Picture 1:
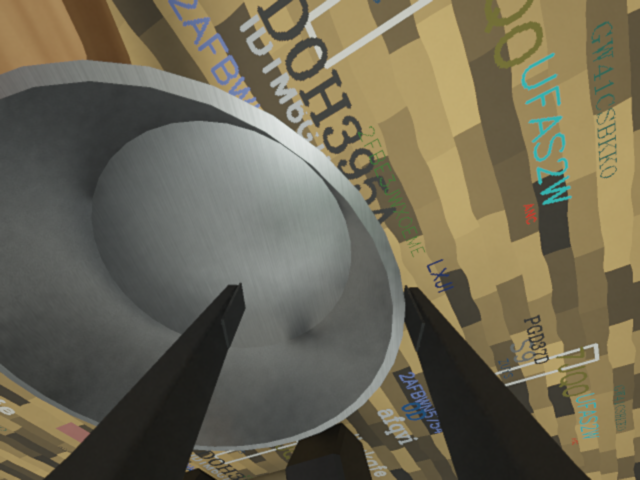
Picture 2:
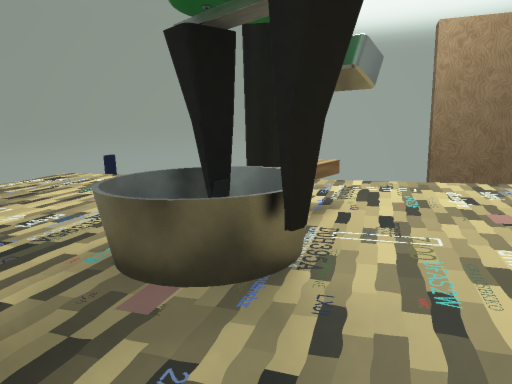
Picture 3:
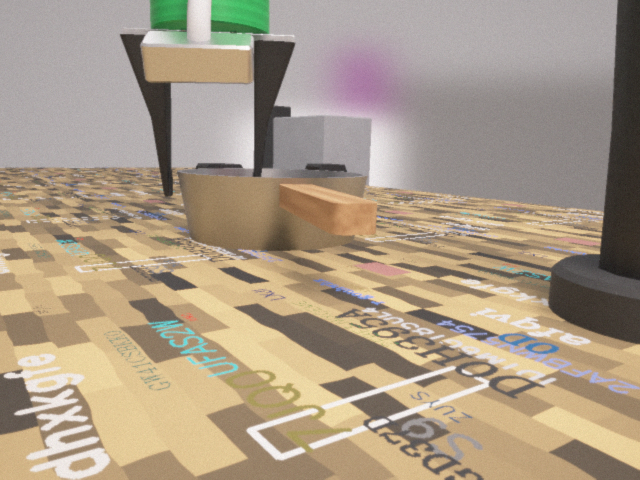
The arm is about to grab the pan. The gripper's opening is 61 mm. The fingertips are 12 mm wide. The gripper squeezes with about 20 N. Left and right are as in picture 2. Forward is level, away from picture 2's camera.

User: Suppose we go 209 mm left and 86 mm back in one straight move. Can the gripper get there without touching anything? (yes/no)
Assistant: no
